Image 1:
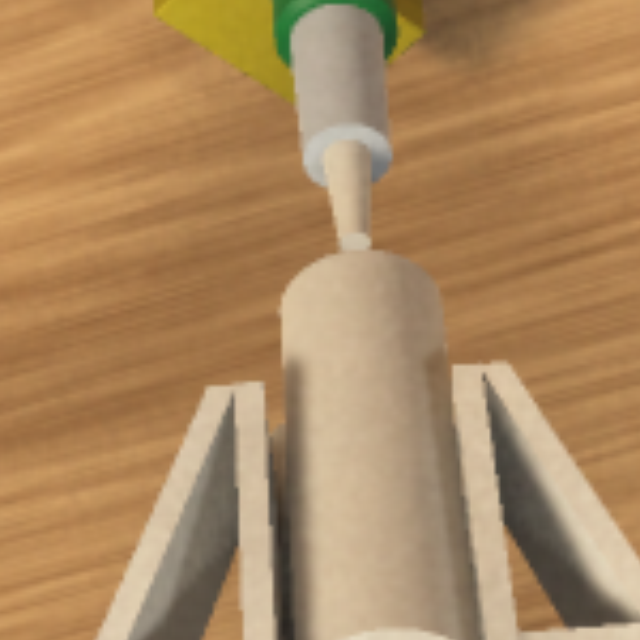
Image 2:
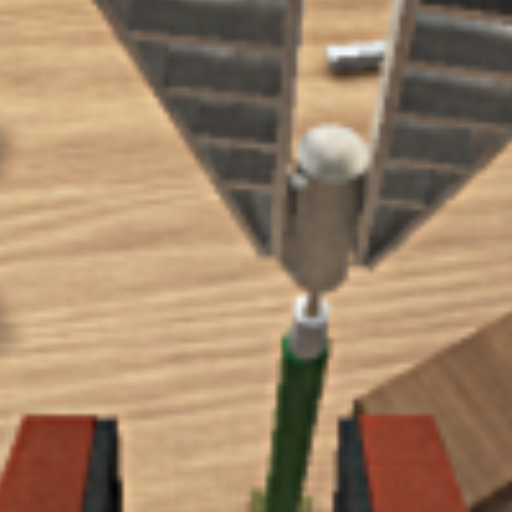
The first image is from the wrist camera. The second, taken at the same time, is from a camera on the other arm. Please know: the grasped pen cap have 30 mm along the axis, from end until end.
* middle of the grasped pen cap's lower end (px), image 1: (360, 307)
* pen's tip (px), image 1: (355, 243)
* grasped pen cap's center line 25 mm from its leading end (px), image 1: (385, 616)
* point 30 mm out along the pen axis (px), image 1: (388, 614)
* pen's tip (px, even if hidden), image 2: (315, 285)
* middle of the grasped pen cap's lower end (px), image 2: (317, 267)
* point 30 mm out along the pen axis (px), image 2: (329, 184)
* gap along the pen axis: 5.9 mm
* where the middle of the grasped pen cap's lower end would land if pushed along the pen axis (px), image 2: (315, 285)
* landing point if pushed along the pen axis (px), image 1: (355, 242)

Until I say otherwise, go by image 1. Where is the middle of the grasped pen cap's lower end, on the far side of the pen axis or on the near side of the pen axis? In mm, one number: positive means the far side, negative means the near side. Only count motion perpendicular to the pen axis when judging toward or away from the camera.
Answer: -0.1

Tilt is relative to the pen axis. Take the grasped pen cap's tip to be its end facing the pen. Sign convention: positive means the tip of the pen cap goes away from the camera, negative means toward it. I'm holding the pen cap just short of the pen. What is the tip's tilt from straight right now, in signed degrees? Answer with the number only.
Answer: 2

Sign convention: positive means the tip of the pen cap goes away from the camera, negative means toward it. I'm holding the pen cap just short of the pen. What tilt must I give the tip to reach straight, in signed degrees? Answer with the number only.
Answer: -2
